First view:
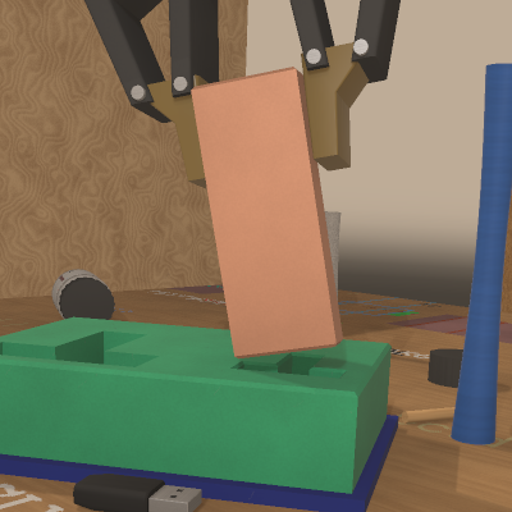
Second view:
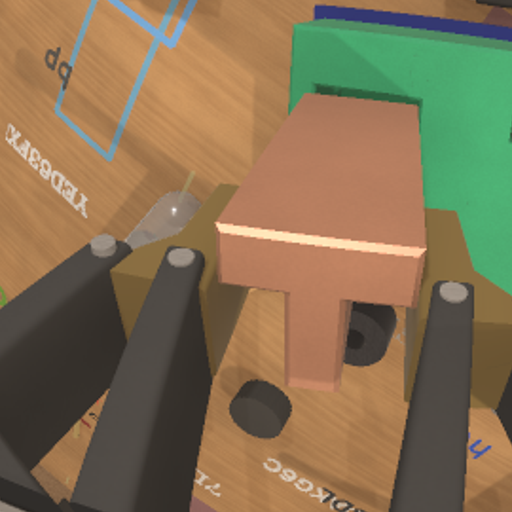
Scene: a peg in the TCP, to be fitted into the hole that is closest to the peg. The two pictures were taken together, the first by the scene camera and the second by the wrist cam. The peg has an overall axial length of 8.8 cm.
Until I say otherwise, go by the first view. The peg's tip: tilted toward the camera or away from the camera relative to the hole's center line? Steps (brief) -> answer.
If it were straight, the peg would be seen about 80° from end-on
It's seen about 84° from end-on
Its rear end leans 84 - 80 = 4° away from the camera, so its tip points toward the camera
So: toward

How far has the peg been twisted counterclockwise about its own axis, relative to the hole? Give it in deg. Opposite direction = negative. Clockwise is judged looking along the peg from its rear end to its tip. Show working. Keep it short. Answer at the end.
Across its tip, its midline runs from (253, 352) to (343, 340)
Matched to the hole, that would run from (252, 352) to (343, 340)
So it's rolled about 1° clockwise
So: -1

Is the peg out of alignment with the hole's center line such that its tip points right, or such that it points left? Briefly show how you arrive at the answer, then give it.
Tip at (297, 346)
50 mm back along its center line: (275, 200)
If it were straight, that would be at (304, 199)
The difference has a component of 29.2 px left
At about 2.98 px/mm, that's 29.2 / 2.98 = 9.8 mm
Its rear end leans asin(9.8 / 50) = 11° that way, so its tip points right
So: right

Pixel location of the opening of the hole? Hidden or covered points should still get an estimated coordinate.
(297, 363)

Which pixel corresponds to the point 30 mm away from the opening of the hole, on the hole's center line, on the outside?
(301, 276)

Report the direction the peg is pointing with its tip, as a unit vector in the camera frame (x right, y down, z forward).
[0.15, 0.98, 0.13]

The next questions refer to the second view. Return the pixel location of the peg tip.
(356, 150)

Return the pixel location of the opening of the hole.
(361, 145)

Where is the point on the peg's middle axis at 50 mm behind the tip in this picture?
(337, 224)

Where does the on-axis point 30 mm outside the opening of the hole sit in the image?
(331, 175)

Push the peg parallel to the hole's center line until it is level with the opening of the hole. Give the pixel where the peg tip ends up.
(361, 145)

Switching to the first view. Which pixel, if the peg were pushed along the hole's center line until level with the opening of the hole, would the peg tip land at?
(297, 363)
